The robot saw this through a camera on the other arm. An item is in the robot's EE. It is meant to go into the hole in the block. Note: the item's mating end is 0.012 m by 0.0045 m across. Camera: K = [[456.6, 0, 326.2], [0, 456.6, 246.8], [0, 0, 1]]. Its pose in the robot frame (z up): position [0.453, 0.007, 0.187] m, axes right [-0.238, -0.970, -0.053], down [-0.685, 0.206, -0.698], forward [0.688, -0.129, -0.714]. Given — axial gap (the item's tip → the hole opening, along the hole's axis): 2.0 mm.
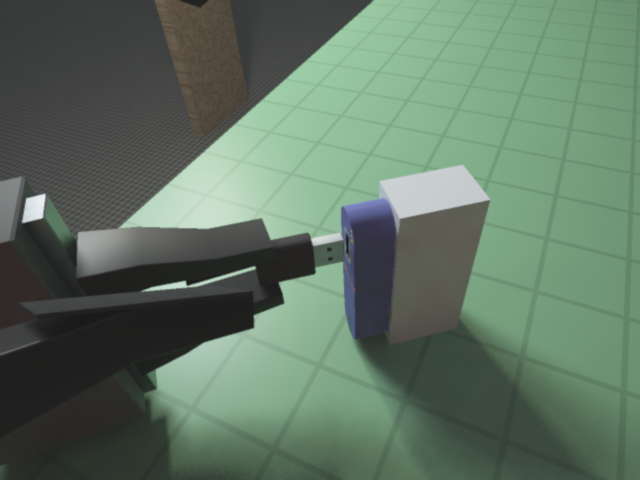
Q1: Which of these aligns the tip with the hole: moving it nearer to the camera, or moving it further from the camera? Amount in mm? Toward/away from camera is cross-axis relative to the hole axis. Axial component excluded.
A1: 0.0 mm
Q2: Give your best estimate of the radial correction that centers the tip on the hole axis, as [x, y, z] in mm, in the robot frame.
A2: [0.1, 0.0, 0.0]
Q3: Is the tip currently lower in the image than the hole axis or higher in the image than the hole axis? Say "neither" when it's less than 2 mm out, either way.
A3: neither
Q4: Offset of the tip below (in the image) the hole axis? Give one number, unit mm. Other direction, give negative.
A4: 0.0
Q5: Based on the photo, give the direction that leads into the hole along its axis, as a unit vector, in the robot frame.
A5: [0.00, -1.00, 0.00]
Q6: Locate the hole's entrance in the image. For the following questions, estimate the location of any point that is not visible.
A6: [347, 246]
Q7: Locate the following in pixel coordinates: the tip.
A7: [342, 247]
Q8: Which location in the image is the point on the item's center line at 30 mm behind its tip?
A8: [266, 263]
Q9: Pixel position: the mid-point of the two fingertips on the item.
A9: [273, 262]
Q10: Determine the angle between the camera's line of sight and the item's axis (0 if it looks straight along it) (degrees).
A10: 81°
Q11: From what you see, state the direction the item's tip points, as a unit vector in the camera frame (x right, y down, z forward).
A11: [0.97, -0.21, 0.13]
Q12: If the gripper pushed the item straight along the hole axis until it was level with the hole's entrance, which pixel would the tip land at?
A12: [347, 246]
